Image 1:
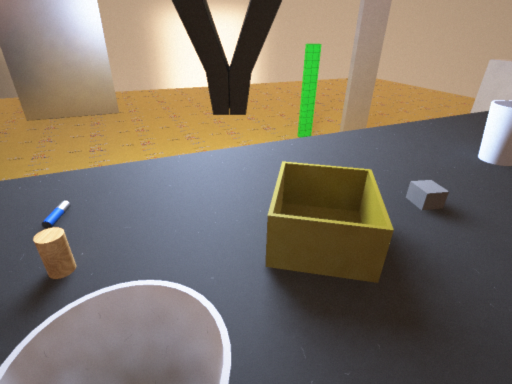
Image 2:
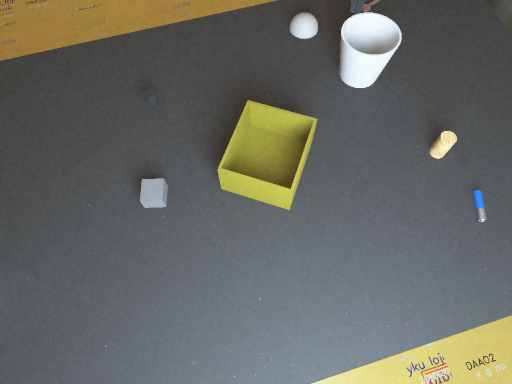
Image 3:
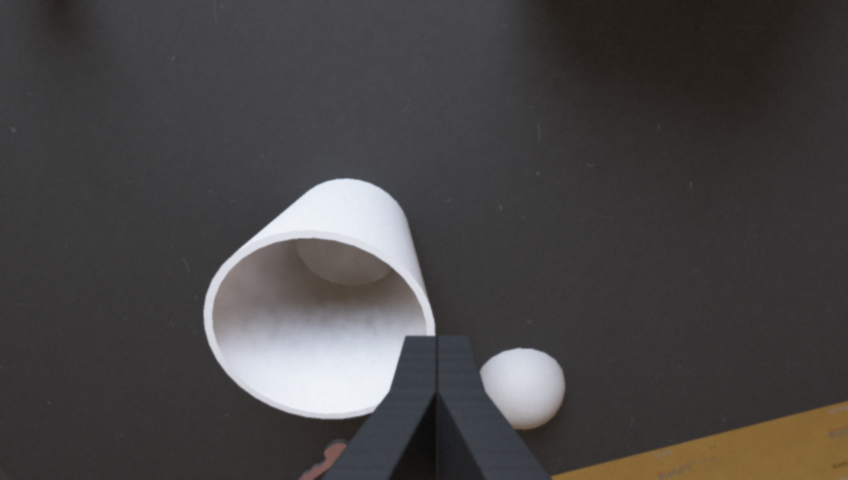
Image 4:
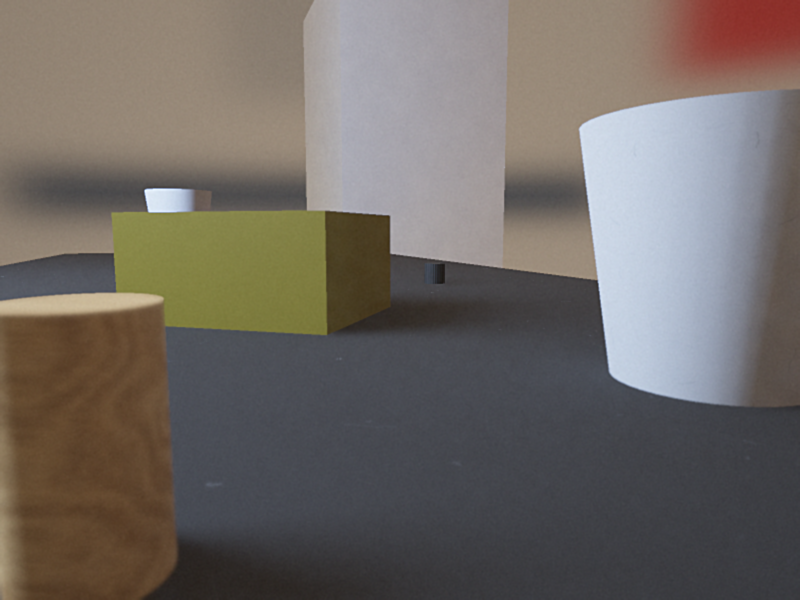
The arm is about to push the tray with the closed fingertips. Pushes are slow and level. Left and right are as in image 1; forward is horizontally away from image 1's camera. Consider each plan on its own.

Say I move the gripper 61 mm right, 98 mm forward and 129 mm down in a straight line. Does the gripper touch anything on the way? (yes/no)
yes

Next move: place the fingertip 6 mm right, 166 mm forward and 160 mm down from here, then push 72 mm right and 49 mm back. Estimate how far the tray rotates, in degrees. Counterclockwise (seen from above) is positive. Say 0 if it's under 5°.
18

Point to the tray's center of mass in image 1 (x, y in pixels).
[322, 218]

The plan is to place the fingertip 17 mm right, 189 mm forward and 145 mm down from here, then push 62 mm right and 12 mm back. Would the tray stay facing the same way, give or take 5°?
No

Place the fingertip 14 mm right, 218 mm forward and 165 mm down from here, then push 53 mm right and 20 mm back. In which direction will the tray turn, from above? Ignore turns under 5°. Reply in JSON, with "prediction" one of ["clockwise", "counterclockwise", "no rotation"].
{"prediction": "clockwise"}

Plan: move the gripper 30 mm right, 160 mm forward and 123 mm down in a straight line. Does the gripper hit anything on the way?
Yes.
